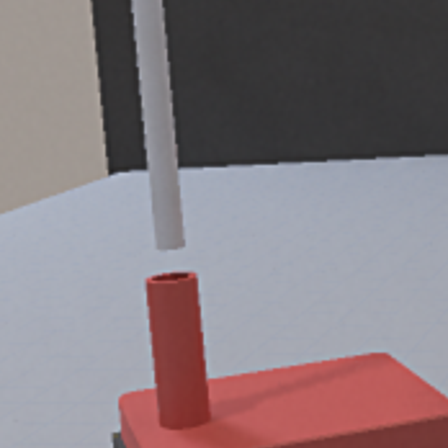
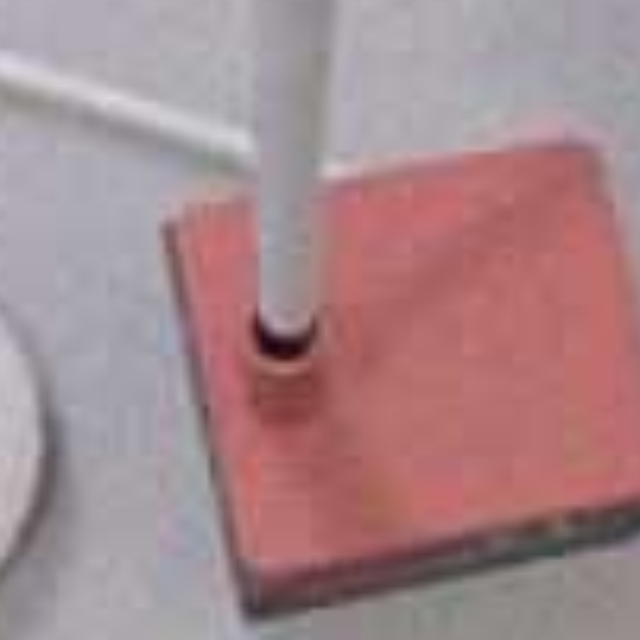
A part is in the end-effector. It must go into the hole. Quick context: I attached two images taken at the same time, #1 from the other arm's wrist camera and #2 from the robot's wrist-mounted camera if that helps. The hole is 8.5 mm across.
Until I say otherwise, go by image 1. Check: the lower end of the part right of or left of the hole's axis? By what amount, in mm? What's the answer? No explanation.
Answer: Right, 0.5 mm

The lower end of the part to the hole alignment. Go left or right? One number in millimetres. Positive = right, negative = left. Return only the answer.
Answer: -0.5

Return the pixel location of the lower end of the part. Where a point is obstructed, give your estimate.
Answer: (170, 247)

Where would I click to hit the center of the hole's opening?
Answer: (171, 277)

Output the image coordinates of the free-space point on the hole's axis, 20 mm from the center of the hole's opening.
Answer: (162, 186)

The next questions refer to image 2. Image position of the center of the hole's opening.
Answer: (283, 329)

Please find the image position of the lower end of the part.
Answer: (287, 311)

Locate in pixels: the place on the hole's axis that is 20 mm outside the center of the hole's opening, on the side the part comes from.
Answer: (283, 279)

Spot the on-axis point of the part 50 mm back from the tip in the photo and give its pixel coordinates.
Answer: (289, 149)

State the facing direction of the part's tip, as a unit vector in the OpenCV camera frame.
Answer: [-0.05, 0.13, 0.99]

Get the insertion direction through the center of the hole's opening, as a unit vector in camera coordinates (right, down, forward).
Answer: [-0.05, 0.13, 0.99]

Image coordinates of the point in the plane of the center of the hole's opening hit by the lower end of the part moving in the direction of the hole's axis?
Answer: (287, 326)

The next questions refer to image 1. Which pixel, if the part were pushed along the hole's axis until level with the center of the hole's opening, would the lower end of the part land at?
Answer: (173, 276)
